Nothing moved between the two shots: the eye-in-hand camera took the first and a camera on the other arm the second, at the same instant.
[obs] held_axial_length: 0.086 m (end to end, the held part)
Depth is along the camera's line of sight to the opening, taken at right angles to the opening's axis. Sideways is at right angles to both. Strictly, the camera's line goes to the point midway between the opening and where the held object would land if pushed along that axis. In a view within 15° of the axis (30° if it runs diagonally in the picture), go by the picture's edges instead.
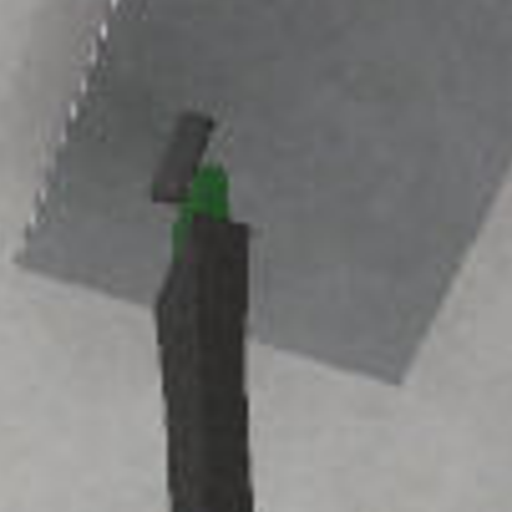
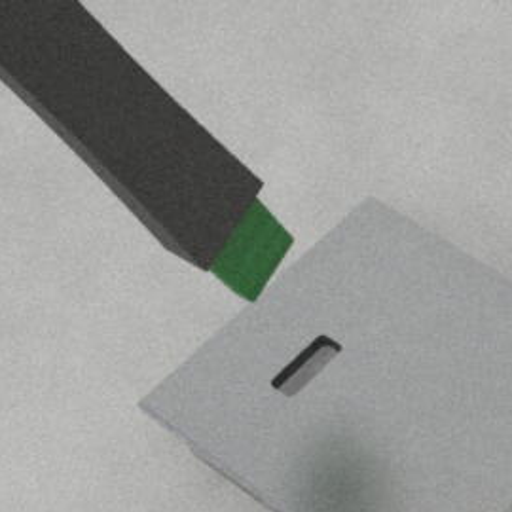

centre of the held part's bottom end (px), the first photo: x=198, y=202
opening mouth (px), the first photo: x=181, y=158
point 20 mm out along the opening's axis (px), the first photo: x=198, y=195
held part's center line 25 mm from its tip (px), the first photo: x=203, y=330
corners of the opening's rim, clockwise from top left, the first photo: x=182, y=108, x=217, y=119, x=180, y=207, x=146, y=196
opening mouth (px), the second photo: x=306, y=365
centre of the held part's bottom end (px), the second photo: x=265, y=266
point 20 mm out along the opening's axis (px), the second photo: x=269, y=268
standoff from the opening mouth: 21.0 mm
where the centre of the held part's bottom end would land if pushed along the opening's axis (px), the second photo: x=304, y=368
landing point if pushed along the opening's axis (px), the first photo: x=180, y=163
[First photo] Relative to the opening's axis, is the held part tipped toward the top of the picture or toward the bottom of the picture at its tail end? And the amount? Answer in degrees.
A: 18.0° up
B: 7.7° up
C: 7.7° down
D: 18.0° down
D
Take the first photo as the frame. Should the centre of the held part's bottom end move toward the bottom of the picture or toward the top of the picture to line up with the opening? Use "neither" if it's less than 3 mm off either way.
neither
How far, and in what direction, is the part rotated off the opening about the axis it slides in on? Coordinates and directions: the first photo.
3.9 degrees counterclockwise
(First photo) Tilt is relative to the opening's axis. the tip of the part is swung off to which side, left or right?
right
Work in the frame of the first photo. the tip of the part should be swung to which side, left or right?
left
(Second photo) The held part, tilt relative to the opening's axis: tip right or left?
right
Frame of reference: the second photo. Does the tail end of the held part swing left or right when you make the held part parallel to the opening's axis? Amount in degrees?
14.2° right
